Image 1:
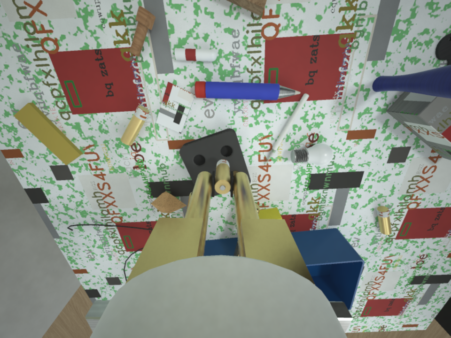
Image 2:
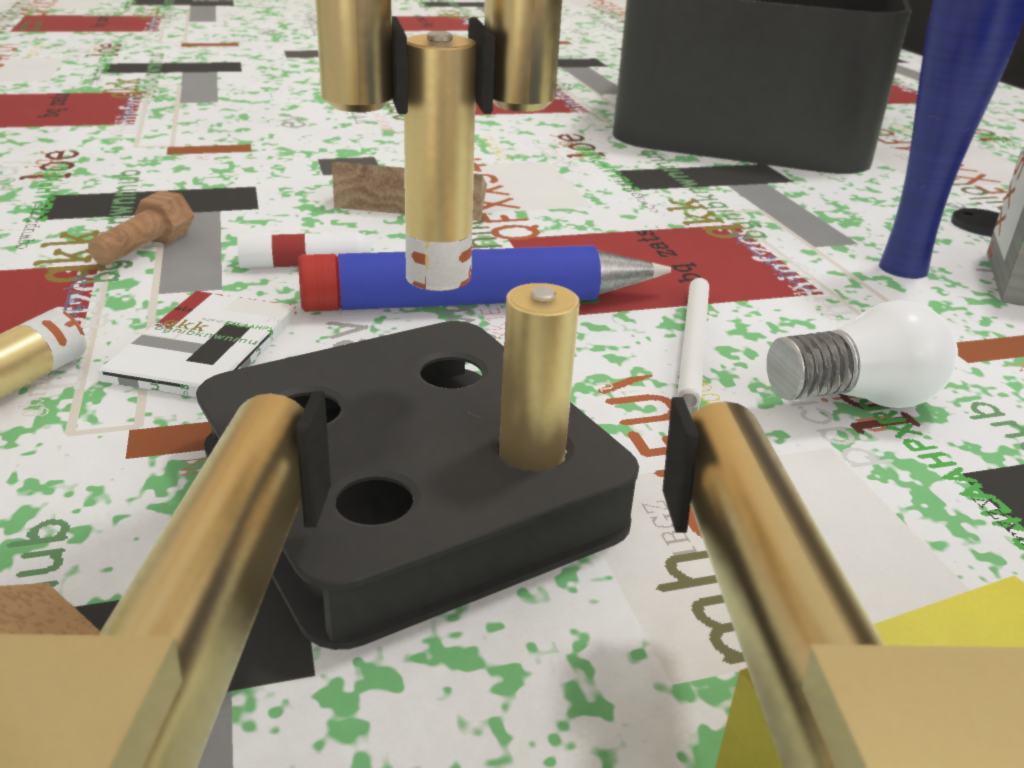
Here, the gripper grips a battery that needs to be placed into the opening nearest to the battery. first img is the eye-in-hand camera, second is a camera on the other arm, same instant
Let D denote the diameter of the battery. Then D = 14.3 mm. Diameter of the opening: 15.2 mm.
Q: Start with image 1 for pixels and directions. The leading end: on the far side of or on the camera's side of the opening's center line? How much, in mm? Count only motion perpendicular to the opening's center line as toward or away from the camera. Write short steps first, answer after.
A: Image 1: leading end at (223, 165), opening at (226, 151)
Image 2: leading end at (438, 278), opening at (451, 369)
Let g be the gap along the axis, d the offset away from image 1's camera, and s the offset to the right in image 1
s ≈ -4.4 mm
In image 1 it looks 15.1 mm out along the axis: 0.31 g + 0.95 d + 0.03 s = 15.1
In image 2 it looks 20.1 mm out along the axis: 0.86 g - 0.49 d + 0.09 s = 20.1
Solving: g = 27.8 mm, d = 7.0 mm
Answer: far side, 7.0 mm

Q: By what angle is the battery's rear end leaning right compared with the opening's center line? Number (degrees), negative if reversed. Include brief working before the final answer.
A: Leading end at (223, 165)
50 mm back along its center line: (222, 187)
If it were straight, that would be at (222, 187)
The difference has a component of 0.0 px right
At about 1.15 px/mm, that's 0.0 / 1.15 = 0.0 mm
Its rear end leans asin(0.0 / 50) = 0° that way
Answer: 0

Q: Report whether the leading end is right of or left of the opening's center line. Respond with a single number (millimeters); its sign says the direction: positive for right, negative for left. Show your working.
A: Leading end at (223, 165), opening at (226, 151)
Gap along the axis ≈ 27.7 mm
Pushed straight in, it lands at (223, 156)
Its miss has a component of 3.5 px left
Scale that way ≈ 0.79 px/mm
Offset = 3.5 / 0.79 = 4.4 mm
Answer: -4.4

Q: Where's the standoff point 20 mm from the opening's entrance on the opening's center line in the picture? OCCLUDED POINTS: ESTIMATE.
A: (226, 156)

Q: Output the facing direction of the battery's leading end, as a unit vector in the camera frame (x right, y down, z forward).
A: [-0.01, -0.41, 0.91]

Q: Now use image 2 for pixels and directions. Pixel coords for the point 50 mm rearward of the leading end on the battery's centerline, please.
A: (439, 40)

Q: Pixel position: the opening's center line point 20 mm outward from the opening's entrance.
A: (452, 294)

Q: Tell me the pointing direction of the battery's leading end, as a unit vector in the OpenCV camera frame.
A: [-0.05, 0.86, 0.51]

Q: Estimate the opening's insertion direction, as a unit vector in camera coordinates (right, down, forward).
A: [-0.05, 0.86, 0.51]

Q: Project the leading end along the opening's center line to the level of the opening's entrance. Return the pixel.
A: (437, 385)
